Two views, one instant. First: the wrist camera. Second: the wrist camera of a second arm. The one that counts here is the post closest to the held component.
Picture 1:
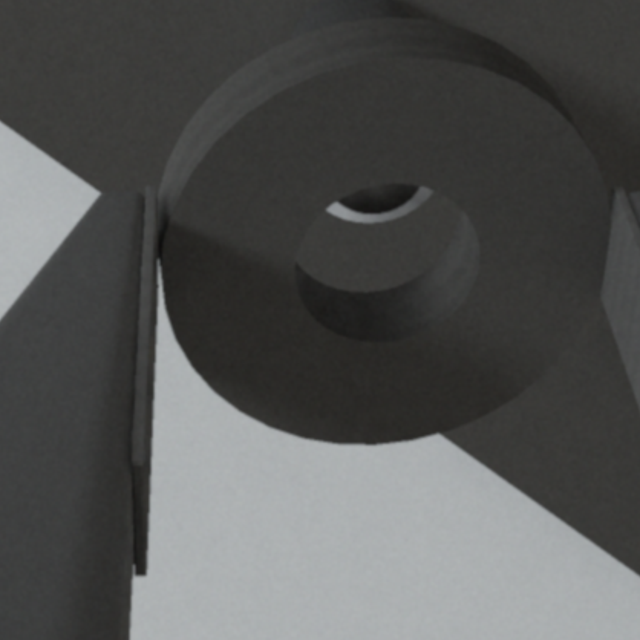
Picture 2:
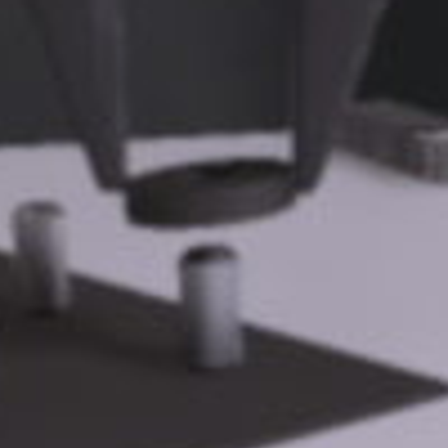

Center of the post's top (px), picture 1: [374, 170]
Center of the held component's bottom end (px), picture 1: [371, 216]
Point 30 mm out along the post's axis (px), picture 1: [413, 405]
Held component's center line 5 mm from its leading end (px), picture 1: [383, 252]
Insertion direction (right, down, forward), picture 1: [0.00, -0.55, 0.83]
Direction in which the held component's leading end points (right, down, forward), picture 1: [-0.08, -0.55, 0.83]
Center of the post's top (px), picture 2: [208, 248]
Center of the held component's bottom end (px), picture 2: [211, 210]
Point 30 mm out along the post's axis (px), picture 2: [204, 84]
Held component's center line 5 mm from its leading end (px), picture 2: [208, 183]
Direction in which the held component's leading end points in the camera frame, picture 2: [0.13, 0.95, 0.28]
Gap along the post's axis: 7 mm
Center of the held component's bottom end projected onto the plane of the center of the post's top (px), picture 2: [212, 248]
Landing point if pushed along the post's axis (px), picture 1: [364, 170]
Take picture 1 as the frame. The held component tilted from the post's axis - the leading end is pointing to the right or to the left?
Left
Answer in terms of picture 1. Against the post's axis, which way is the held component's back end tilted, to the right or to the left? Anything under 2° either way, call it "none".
Right
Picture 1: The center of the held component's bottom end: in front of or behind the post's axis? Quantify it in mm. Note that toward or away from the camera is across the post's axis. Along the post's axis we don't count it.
0 mm
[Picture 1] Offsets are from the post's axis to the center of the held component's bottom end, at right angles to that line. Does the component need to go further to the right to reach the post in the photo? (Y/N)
Y
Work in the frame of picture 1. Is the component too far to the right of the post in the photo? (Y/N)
N
